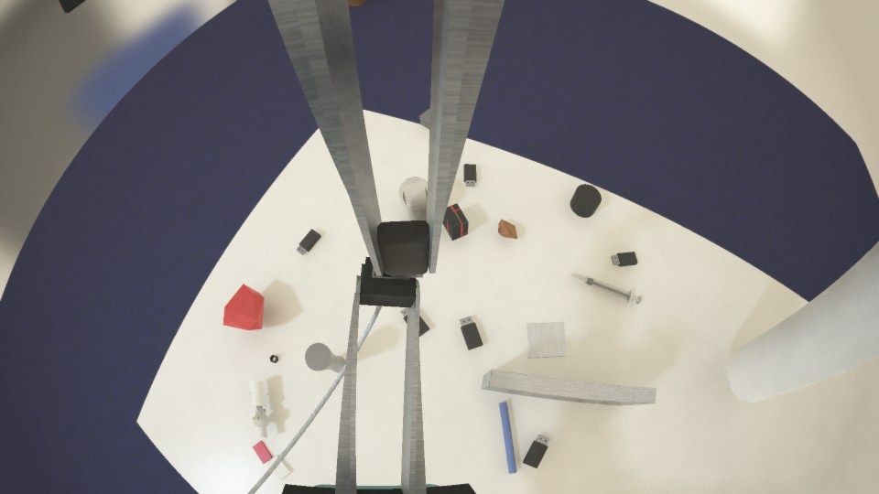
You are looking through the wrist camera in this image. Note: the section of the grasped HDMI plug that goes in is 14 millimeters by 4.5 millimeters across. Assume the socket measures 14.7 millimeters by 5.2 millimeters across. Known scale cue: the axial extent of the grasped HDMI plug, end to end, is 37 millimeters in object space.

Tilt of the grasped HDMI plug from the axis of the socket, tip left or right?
Right
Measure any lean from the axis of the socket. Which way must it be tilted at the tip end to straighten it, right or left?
left
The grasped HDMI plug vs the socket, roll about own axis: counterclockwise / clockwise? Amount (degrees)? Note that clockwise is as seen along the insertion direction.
2° counterclockwise
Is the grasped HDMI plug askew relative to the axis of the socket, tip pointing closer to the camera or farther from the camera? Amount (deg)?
6° farther
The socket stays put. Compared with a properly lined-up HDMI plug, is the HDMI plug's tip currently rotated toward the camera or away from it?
The tip is rotated 6° away from the camera.
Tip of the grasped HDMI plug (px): [407, 273]
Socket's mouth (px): [390, 271]
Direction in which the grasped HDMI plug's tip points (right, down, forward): [-0.03, 0.44, 0.90]
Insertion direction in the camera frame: [-0.22, 0.48, 0.85]
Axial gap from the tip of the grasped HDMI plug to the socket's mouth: 1.6 mm
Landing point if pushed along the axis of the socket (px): [406, 275]
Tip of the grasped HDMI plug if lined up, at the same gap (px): [391, 270]
